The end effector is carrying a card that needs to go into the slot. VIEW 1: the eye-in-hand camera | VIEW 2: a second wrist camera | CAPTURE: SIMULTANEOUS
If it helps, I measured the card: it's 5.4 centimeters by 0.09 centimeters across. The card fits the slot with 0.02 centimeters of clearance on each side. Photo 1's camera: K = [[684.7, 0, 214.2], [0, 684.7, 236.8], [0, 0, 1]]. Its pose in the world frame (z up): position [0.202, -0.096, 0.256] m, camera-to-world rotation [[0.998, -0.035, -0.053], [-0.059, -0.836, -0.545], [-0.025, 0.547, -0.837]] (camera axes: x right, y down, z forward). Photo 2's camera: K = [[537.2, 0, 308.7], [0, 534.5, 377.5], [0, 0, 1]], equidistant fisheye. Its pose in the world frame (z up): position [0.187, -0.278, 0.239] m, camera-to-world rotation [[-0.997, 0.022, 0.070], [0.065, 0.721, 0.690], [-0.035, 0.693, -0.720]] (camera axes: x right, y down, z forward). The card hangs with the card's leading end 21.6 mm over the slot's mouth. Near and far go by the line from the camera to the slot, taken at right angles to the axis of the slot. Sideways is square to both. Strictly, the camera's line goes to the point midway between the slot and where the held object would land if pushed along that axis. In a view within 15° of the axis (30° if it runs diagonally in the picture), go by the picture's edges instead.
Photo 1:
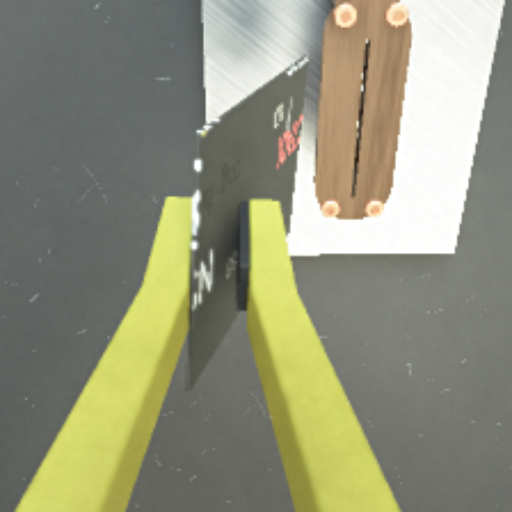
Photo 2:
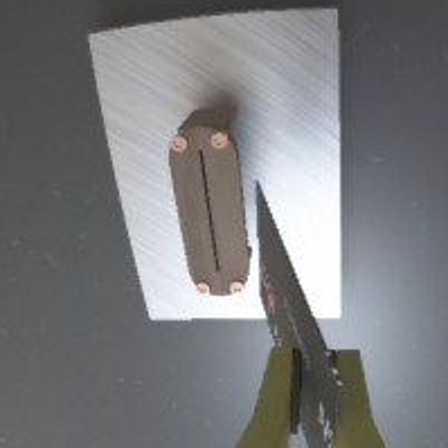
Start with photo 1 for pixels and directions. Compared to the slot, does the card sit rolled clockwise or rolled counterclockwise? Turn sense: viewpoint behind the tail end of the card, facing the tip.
clockwise

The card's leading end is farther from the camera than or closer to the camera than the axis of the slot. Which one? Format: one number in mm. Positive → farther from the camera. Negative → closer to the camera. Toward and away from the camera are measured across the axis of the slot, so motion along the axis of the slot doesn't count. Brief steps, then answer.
Photo 1: tip at [297, 148], slot at [360, 124]
Photo 2: tip at [258, 244], slot at [209, 214]
Let g be the gap along the axis, d the offset away from photo 1's camera, and s the offset to the right in photo 1
s ≈ -19.9 mm
In photo 1 it looks -0.2 mm out along the axis: 0.44 g + 0.9 d + 0.09 s = -0.2
In photo 2 it looks 3.3 mm out along the axis: 0.48 g - 0.61 d + 0.62 s = 3.3
Solving: g = 21.5 mm, d = -8.7 mm
Final answer: -8.7

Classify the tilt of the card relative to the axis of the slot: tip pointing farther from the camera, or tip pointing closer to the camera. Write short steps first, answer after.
Tip at [297, 148]
50 mm back along its center line: [248, 207]
If it were straight, that would be at [314, 242]
The difference has a component of 44.5 px closer to the camera
At about 3.67 px/mm, that's 44.5 / 3.67 = 12.1 mm
Its tail end leans asin(12.1 / 50) = 14° that way, so its tip points farther from the camera
Final answer: farther
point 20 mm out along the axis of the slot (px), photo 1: [370, 151]
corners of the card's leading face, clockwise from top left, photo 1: [305, 59], [308, 59], [290, 227], [287, 227]
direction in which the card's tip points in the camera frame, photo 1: [0.33, -0.38, 0.86]
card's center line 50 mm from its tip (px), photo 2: [294, 346]
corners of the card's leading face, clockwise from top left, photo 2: [255, 183], [258, 183], [261, 295], [259, 296]
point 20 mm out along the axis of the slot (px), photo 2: [199, 238]
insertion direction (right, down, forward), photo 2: [0.04, -0.69, 0.72]
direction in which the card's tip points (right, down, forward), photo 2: [-0.28, -0.77, 0.58]
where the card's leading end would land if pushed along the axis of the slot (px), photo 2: [264, 217]
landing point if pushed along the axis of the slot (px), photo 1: [292, 118]

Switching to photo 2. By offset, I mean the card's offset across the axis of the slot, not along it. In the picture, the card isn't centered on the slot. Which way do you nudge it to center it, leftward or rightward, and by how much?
Leftward, 20.9 mm

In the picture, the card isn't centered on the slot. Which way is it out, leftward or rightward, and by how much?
Rightward, 20.9 mm
